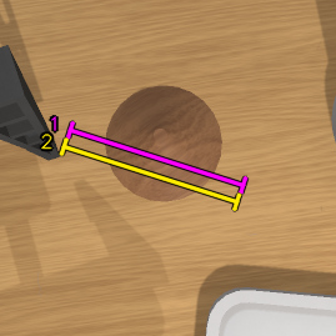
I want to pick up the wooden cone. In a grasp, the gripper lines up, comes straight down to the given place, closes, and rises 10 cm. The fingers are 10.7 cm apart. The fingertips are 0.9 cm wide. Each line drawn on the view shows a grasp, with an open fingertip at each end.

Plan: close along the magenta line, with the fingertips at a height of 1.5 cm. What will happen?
It slips out of the fingers as they lift.
